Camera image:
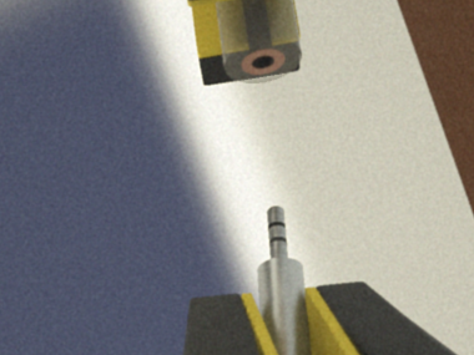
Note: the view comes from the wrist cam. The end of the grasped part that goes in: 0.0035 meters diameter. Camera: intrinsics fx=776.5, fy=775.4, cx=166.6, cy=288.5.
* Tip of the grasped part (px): (275, 209)
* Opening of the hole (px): (263, 62)
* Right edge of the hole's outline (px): (274, 59)
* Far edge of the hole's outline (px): (263, 68)
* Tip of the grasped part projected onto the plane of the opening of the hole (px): (265, 142)

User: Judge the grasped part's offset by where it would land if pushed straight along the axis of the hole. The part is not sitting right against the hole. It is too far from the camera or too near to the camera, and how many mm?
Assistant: Too far from the camera, by 29.6 mm.

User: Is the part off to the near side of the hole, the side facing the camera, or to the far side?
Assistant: far

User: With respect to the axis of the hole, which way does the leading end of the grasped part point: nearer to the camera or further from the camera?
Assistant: Further

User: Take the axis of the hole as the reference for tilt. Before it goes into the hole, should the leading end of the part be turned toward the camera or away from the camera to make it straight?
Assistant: toward

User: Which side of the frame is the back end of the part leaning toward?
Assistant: Left

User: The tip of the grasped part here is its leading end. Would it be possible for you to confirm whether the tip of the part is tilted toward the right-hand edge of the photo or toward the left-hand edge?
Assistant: It is tilted toward the right-hand edge.
